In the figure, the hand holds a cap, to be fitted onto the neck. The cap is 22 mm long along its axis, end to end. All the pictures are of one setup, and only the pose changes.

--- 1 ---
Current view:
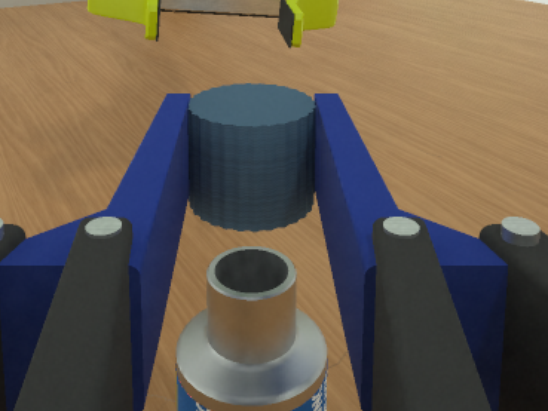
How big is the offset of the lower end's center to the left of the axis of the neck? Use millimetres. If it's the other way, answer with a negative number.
0.0
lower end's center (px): (251, 198)
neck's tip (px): (251, 269)

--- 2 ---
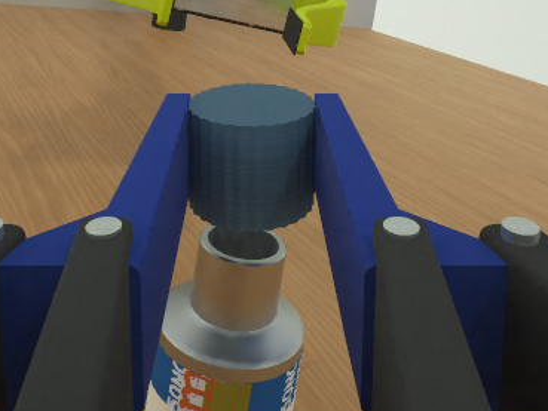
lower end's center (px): (251, 198)
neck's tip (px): (243, 240)

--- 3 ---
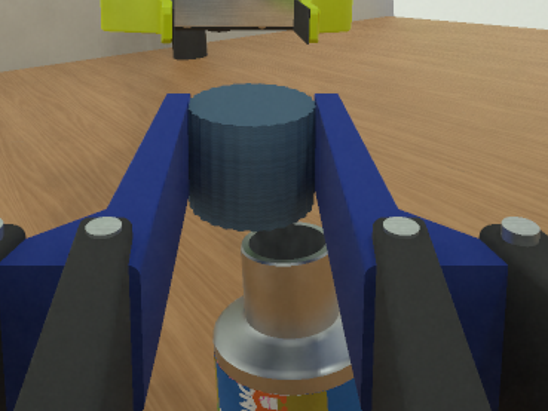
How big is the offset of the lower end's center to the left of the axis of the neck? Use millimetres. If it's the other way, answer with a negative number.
7.2
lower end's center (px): (251, 198)
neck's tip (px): (287, 241)

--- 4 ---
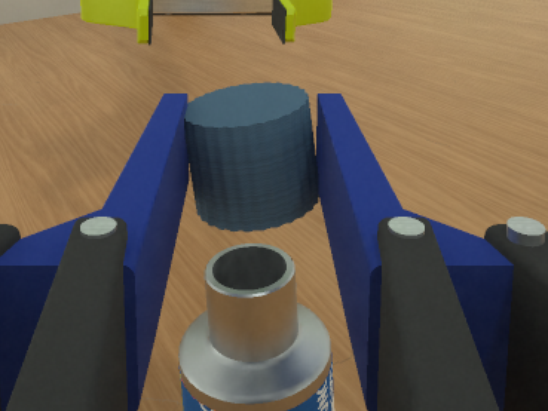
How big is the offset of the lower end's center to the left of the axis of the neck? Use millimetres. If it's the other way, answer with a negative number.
-3.0
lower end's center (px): (258, 198)
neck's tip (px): (249, 267)

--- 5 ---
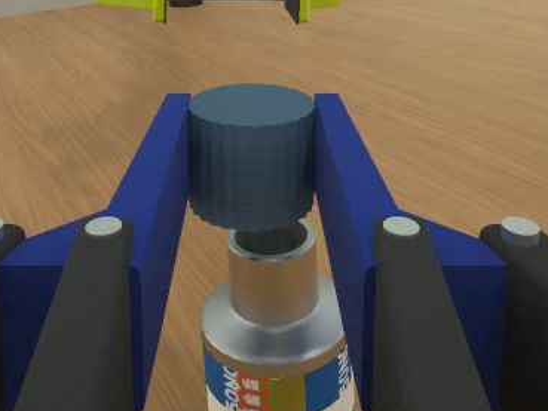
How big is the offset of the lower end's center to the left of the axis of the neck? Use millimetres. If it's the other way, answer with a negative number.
3.9
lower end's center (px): (251, 198)
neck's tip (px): (270, 234)

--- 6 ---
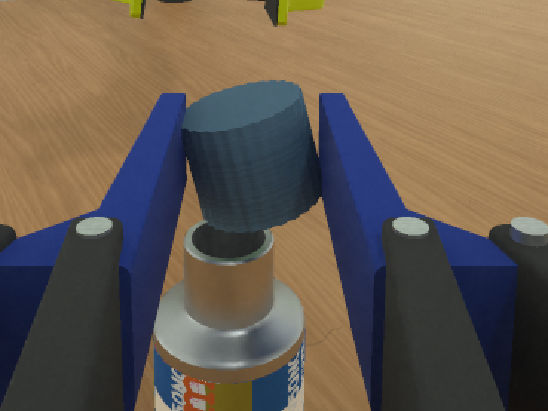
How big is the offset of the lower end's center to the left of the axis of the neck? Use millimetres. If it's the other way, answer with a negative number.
-7.8
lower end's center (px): (263, 197)
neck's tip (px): (228, 237)
